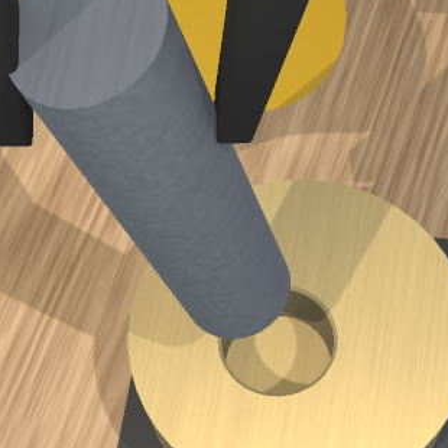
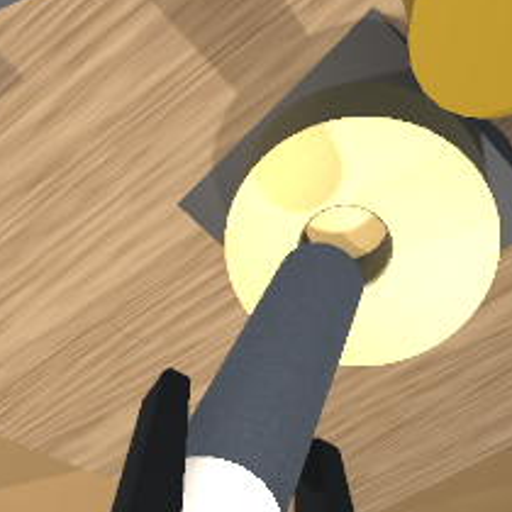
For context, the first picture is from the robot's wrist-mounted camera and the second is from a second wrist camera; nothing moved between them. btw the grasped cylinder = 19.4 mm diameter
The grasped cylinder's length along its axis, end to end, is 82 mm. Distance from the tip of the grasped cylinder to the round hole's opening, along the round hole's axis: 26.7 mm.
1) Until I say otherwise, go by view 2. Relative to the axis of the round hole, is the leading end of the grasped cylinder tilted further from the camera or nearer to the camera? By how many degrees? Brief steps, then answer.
If it were straight, the grasped cylinder would be seen about 29° from end-on
It's seen about 25° from end-on
Its back end leans 29 - 25 = 4° nearer to the camera, so its leading end points further from the camera
Answer: 4° further

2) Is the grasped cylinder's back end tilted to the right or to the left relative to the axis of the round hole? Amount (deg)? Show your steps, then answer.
Leading end at (319, 284)
50 mm back along its center line: (266, 398)
If it were straight, that would be at (306, 423)
The difference has a component of 40.7 px to the left
At about 5.79 px/mm, that's 40.7 / 5.79 = 7.0 mm
Its back end leans asin(7.0 / 50) = 8° that way, so its leading end points to the right
Answer: 8° left

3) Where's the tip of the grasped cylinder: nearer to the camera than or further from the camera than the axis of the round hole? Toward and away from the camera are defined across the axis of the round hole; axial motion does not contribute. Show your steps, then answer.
View 2: leading end at (319, 284), round hole at (344, 249)
View 1: leading end at (236, 287), round hole at (277, 339)
Let g be the gap along the axis, d the offset away from view 2's camera, and s the offset to the right in view 2
s ≈ -5.3 mm
In view 2 it looks 7.6 mm out along the axis: 0.44 g + 0.9 d + 0.02 s = 7.6
In view 1 it looks 9.5 mm out along the axis: 0.32 g - 0.79 d + 0.52 s = 9.5
Solving: g = 26.9 mm, d = -4.6 mm
Answer: Nearer
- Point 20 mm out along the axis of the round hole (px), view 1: (276, 304)
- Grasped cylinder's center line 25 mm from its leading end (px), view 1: (203, 232)
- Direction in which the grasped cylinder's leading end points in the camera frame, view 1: [0.33, 0.26, 0.91]
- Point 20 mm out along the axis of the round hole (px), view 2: (342, 289)
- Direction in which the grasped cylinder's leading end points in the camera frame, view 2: [0.25, -0.52, 0.82]
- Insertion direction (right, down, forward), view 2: [0.12, -0.61, 0.79]
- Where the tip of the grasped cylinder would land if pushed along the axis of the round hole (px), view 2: (324, 231)
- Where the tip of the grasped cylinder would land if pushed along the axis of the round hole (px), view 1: (242, 336)

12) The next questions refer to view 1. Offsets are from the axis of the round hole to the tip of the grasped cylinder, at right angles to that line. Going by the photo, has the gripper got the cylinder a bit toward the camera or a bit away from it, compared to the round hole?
A bit away from the camera, 1.3 mm.

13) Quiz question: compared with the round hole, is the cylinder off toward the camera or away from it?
Away from it
